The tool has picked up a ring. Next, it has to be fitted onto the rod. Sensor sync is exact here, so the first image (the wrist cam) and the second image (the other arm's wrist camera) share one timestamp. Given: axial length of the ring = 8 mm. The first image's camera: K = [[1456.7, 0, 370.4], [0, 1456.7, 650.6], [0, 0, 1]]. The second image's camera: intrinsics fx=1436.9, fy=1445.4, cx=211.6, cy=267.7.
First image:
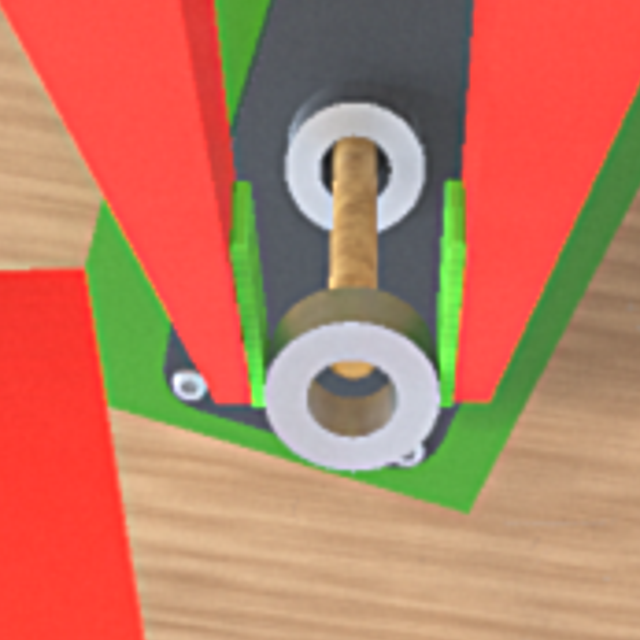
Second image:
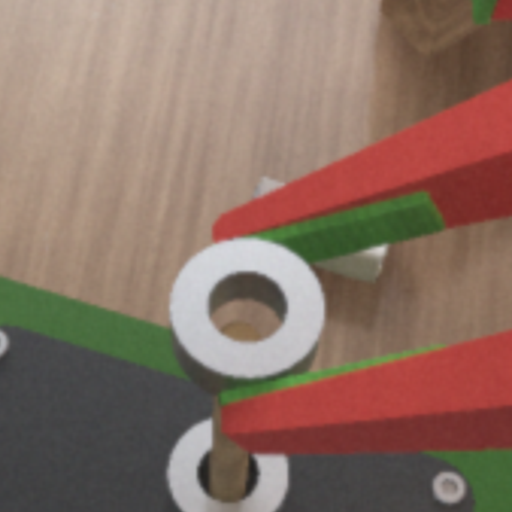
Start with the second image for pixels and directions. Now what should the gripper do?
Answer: It's lined up and straight, so push it straight on.
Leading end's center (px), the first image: (352, 360)
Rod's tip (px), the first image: (352, 361)
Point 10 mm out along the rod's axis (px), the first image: (351, 406)
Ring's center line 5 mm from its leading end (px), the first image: (352, 383)
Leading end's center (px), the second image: (244, 334)
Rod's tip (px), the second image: (238, 338)
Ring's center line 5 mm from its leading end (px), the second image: (246, 318)
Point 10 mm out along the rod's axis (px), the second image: (241, 305)
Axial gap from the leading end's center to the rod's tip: 1.3 mm
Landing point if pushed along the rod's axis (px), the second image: (244, 338)
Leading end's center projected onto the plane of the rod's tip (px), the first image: (352, 355)
